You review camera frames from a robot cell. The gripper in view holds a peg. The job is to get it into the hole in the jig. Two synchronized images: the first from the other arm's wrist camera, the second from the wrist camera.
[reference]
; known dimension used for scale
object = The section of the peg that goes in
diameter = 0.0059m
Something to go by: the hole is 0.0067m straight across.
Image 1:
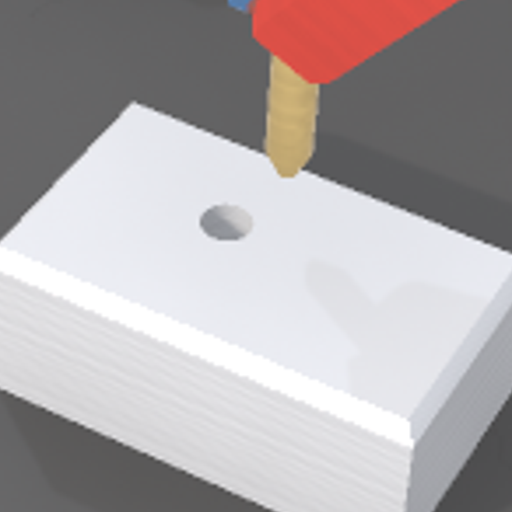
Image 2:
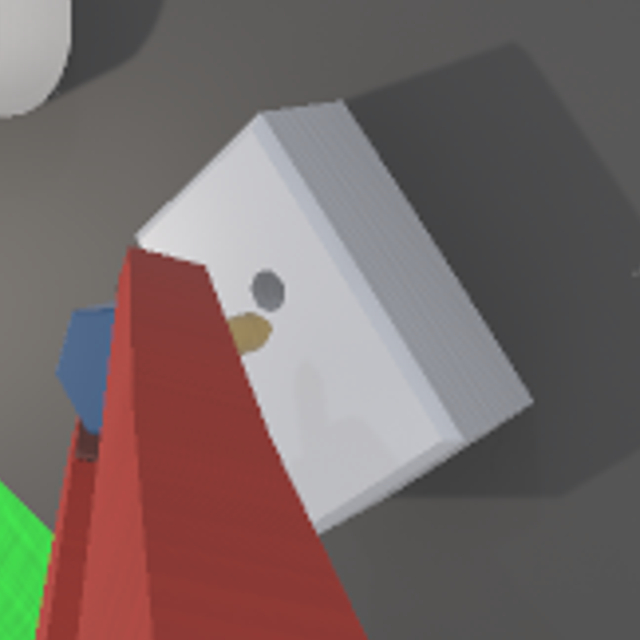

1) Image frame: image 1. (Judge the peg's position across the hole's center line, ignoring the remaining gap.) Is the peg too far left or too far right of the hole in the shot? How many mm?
Right, 7.2 mm
